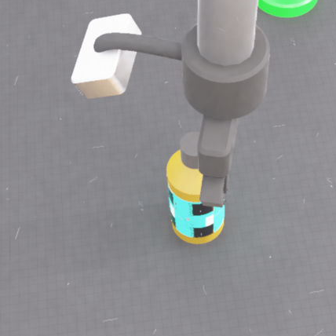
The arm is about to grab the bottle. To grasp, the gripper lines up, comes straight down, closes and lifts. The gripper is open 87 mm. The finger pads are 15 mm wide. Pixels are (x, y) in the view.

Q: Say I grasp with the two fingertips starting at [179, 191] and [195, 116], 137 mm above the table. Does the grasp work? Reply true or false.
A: true
